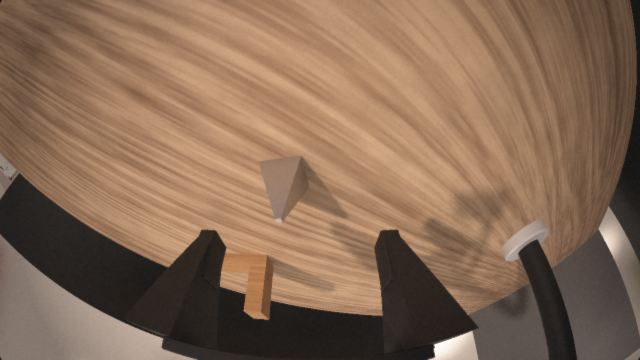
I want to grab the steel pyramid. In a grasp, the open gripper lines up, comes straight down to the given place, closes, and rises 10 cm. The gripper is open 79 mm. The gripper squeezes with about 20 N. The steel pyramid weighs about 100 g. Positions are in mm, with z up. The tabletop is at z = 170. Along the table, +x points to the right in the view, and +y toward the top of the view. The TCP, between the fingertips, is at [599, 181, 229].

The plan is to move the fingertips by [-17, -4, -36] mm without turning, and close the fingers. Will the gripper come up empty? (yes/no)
no

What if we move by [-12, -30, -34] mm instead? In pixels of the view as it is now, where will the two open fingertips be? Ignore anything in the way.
[231, 221] and [342, 221]

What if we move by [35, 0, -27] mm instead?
[291, 201] and [423, 197]

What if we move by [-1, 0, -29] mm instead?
[232, 197] and [366, 196]
